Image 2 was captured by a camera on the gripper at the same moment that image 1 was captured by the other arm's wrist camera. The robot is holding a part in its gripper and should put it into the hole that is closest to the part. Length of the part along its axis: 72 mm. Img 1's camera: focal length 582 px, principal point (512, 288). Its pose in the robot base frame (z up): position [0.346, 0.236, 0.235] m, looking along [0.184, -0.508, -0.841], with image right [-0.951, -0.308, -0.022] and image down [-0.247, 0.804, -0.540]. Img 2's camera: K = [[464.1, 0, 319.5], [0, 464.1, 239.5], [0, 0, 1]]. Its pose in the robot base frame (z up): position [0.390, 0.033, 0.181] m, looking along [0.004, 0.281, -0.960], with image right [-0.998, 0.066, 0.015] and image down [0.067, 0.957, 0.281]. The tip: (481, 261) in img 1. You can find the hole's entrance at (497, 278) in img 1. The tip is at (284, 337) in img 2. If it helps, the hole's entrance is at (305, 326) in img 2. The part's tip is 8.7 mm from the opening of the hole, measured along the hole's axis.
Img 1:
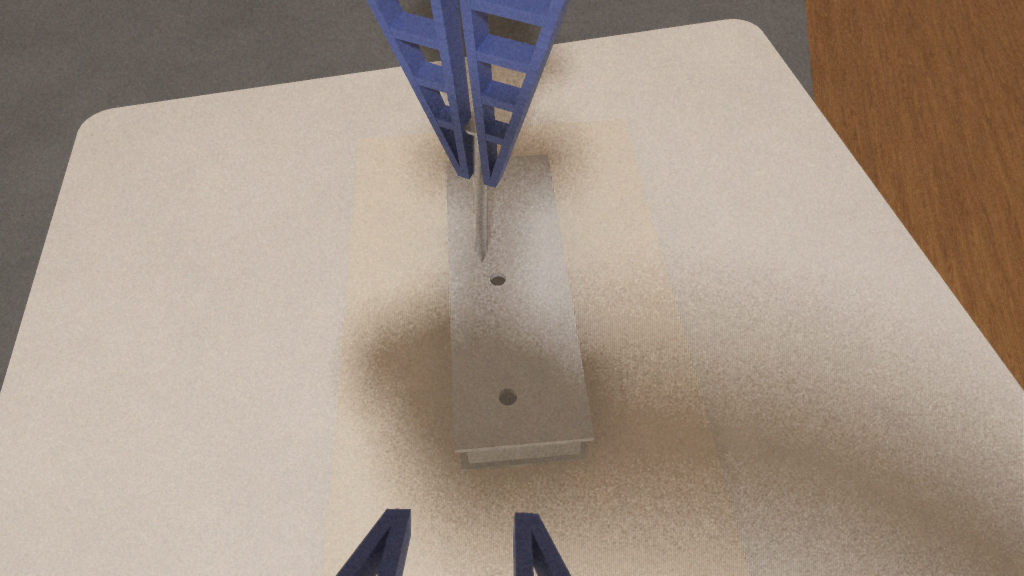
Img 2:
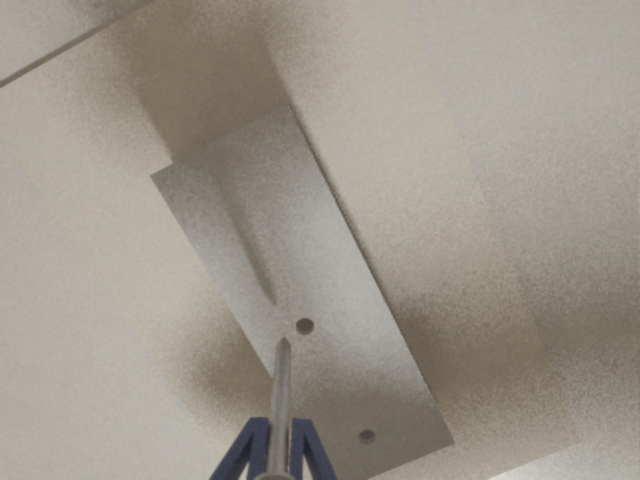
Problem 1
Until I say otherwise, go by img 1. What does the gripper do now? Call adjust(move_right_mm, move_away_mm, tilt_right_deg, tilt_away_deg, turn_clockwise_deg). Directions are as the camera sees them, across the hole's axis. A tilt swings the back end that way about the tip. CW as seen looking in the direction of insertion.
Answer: adjust(5.9, -3.5, -3, -2, 0)
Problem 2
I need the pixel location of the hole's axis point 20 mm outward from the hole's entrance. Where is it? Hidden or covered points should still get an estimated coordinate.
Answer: (495, 250)
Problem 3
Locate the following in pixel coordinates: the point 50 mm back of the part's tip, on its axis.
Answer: (479, 172)
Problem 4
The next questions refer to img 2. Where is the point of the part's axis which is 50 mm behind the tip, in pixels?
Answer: (278, 428)
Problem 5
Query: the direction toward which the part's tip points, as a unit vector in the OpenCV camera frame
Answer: [-0.05, -0.23, 0.97]
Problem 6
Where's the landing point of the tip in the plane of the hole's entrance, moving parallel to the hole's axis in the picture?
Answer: (285, 325)
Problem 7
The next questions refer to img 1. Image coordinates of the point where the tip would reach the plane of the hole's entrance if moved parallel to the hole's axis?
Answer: (483, 273)
